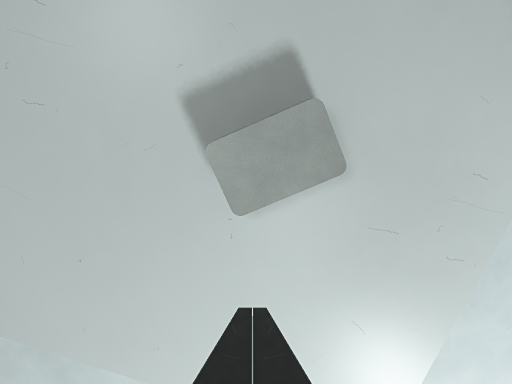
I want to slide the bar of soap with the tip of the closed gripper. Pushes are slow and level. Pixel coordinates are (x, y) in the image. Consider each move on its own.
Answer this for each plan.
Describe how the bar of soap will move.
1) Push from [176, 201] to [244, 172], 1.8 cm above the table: It slides along with almost no turn.
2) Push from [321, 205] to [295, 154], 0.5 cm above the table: It slides, and turns counterclockwise by about 20° (seen from above).
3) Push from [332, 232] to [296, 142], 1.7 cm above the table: It slides, and turns counterclockwise by about 35° (seen from above).
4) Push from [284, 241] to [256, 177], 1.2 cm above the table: It slides, and turns clockwise by about 25° (seen from above).
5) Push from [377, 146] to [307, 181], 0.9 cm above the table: It slides, and turns clockwise by about 25° (seen from above).
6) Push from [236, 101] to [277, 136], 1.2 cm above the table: It slides, and turns clockwise by about 20° (seen from above).
